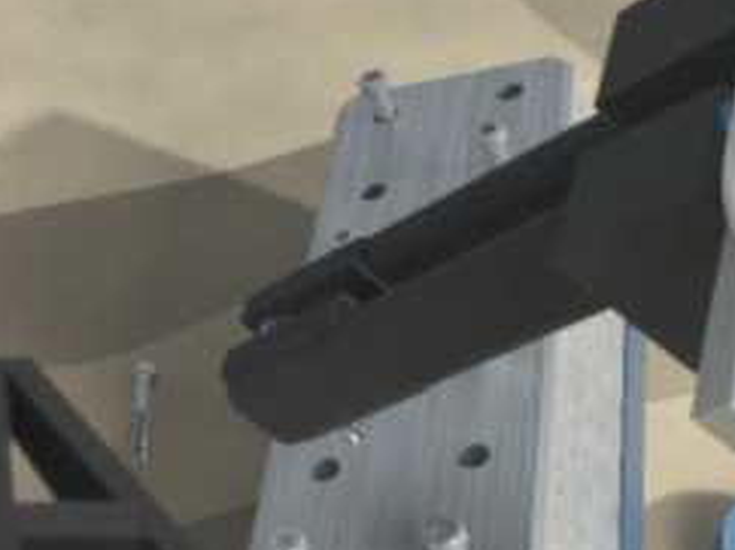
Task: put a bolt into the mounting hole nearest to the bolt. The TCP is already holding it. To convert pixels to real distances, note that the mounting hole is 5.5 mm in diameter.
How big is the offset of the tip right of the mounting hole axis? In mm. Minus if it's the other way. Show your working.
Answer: Tip at (358, 436), mounting hole at (325, 469)
Gap along the axis ≈ 7.8 mm
Pushed straight in, it lands at (372, 467)
Its miss has a component of 44.0 px right
Scale that way ≈ 5.9 px/mm
Offset = 44.0 / 5.9 = 7.5 mm
=> 7.5

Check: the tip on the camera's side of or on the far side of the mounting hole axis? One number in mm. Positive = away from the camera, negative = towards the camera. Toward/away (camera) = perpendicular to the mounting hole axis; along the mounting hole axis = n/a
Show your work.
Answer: Tip at (358, 436), mounting hole at (325, 469)
Gap along the axis ≈ 7.8 mm
Pushed straight in, it lands at (372, 467)
Its miss has a component of 16.4 px towards the camera
Scale that way ≈ 4.05 px/mm
Offset = 16.4 / 4.05 = 4.0 mm
=> -4.0

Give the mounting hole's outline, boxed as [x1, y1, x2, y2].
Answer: [309, 458, 340, 481]

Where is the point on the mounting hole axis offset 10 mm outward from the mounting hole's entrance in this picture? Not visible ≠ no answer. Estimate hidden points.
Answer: (306, 430)

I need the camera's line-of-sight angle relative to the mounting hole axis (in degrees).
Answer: 47 degrees
